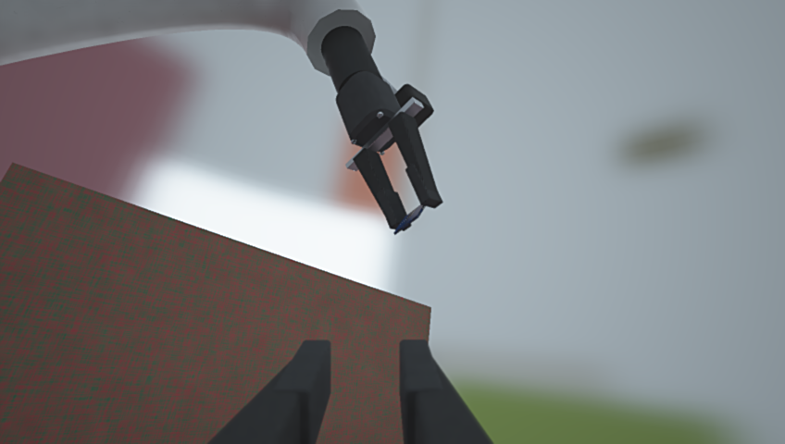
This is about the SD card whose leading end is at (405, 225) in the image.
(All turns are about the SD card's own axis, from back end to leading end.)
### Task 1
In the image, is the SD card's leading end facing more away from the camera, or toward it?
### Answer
Toward
